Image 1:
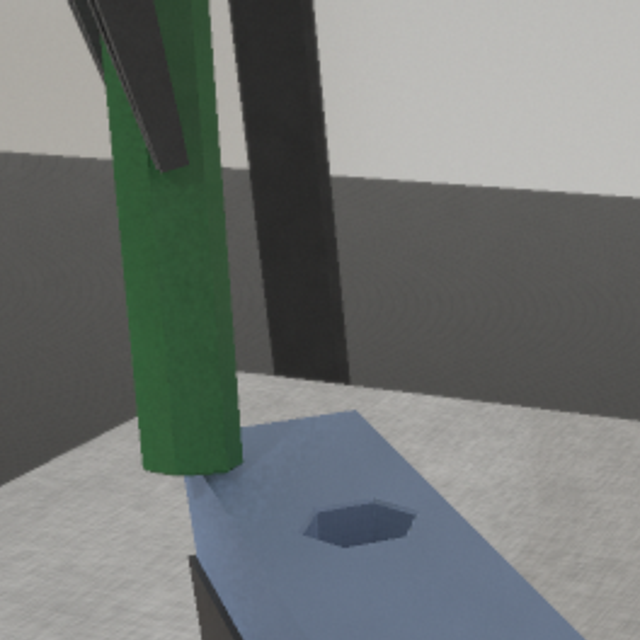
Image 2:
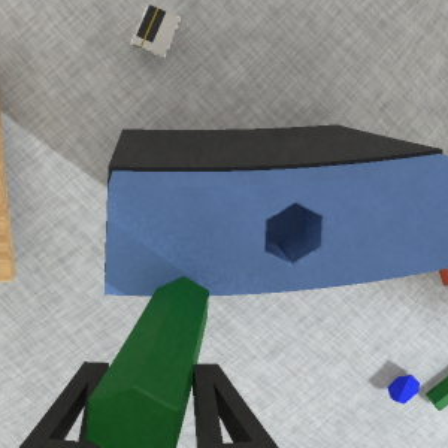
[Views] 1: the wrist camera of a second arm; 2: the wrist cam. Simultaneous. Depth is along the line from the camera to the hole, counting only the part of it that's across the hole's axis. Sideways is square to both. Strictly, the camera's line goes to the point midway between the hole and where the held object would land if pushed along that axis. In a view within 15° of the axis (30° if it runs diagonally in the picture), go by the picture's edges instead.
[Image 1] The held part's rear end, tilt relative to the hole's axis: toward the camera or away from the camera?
away
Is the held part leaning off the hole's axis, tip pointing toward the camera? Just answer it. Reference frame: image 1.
yes
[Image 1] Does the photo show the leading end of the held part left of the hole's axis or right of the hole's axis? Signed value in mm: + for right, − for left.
-25
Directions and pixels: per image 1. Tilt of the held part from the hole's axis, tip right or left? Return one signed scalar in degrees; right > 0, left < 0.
-3
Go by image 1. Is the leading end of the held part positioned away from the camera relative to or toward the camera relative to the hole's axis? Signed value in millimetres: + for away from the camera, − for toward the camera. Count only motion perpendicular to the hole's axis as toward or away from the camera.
26
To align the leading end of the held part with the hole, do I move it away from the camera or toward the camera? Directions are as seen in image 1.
toward
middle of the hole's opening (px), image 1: (359, 522)
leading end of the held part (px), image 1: (193, 468)
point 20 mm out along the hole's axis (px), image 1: (347, 396)
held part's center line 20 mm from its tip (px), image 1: (183, 344)
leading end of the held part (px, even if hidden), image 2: (182, 302)
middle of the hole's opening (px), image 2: (294, 234)
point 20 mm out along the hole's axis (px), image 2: (314, 254)
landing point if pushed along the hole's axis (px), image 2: (181, 300)
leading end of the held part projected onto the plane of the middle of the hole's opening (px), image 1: (195, 477)
